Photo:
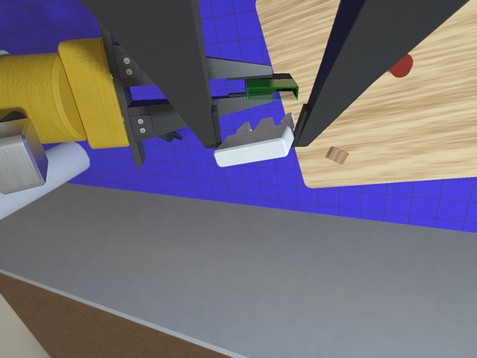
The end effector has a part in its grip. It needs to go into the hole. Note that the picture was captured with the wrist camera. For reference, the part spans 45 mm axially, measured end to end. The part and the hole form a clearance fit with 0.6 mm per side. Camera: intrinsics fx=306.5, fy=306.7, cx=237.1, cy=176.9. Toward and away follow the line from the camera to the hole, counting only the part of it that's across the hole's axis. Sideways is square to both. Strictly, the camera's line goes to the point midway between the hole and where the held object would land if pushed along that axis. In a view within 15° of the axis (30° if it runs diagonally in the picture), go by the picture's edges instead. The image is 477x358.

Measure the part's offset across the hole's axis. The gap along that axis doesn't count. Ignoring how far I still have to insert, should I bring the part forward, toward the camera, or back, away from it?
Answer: I should bring it forward.
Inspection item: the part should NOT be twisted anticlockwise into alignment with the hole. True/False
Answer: True
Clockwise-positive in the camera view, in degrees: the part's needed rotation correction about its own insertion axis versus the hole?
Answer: 18°
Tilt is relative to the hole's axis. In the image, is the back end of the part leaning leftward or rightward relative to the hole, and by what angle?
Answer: Leftward, 17°
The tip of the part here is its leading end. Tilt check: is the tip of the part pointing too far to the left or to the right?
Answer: right
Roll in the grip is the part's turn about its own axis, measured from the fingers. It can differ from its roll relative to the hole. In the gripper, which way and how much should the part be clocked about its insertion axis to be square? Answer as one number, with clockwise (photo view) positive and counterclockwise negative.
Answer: 18°
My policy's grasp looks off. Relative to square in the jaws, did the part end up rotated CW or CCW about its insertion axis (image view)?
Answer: CCW
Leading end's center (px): (268, 122)
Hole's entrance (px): (272, 94)
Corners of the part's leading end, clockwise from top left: (244, 122), (292, 112), (295, 122), (247, 132)
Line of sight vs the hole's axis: 17°
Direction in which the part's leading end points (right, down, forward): [0.31, -0.49, 0.81]
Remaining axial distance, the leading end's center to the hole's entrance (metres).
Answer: Unclear from this far: about 0.0410 to 0.0660 m. A closer look would settle it.
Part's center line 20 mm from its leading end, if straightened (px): (272, 135)
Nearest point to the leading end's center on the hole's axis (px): (281, 115)
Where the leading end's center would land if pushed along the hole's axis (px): (262, 99)
